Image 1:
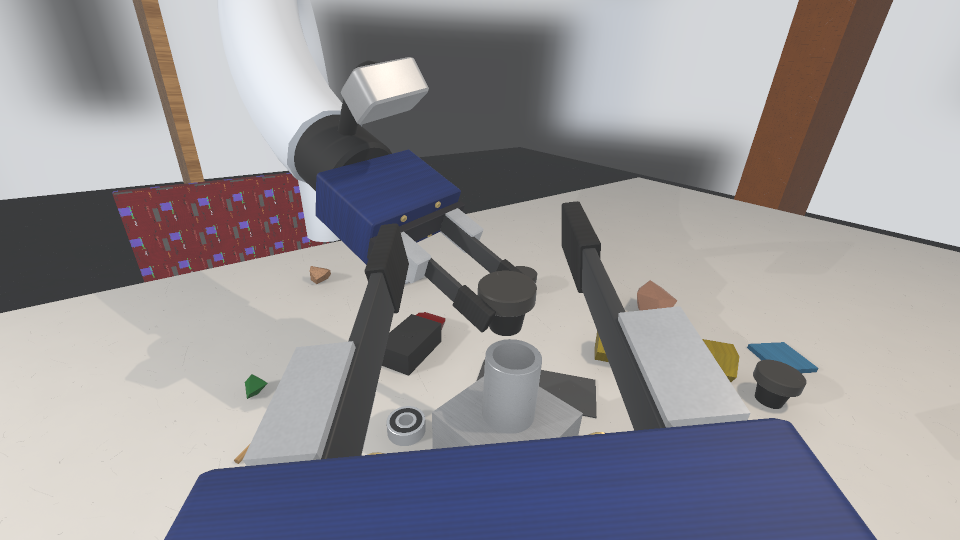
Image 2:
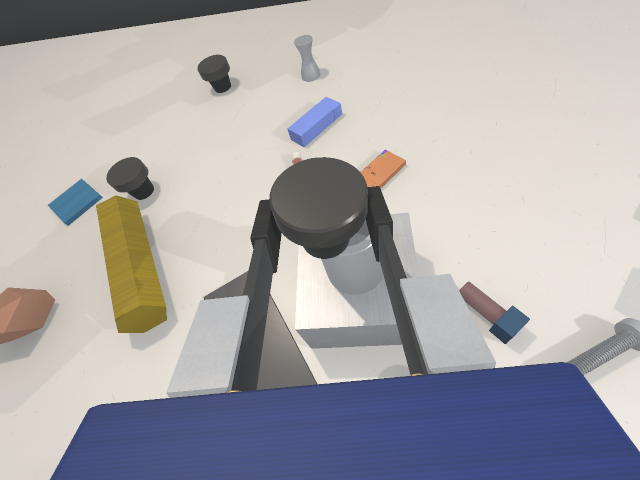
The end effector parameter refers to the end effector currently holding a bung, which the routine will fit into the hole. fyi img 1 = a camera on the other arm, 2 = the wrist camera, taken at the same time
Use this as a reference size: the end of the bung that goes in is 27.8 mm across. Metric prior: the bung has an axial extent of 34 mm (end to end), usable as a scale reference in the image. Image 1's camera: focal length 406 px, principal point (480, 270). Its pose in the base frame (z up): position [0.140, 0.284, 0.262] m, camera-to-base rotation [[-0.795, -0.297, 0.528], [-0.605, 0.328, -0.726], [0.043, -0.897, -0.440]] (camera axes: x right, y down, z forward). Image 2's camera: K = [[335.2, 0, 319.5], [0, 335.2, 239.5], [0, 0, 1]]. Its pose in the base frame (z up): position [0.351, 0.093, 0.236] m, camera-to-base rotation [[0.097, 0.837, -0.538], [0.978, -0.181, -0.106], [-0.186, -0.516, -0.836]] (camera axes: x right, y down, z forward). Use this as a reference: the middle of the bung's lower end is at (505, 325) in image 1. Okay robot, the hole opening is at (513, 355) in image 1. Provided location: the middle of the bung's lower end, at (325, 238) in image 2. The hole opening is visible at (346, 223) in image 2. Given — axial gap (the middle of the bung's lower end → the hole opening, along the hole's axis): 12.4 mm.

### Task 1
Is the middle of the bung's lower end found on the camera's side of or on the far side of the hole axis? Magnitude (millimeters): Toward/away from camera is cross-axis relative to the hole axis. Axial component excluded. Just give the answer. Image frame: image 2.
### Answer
13.9 mm to the camera's side
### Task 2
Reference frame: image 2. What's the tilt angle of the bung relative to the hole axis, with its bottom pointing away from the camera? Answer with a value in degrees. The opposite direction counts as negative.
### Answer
0
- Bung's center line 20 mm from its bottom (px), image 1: (506, 302)
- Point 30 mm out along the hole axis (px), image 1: (517, 318)
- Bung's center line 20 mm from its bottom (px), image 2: (321, 212)
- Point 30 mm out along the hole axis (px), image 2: (338, 186)
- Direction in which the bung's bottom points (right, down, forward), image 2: [0.11, 0.54, 0.83]
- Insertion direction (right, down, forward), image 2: [0.19, 0.52, 0.84]
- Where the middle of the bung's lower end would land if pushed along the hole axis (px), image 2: (329, 250)
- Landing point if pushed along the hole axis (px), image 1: (504, 340)
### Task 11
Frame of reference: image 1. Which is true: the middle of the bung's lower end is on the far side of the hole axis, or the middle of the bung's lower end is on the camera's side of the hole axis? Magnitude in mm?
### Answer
16.6 mm to the far side
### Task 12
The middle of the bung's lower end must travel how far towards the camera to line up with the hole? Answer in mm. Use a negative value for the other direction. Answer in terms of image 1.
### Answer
16.6
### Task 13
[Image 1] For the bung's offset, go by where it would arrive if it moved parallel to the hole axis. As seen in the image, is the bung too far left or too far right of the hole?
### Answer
Too far left
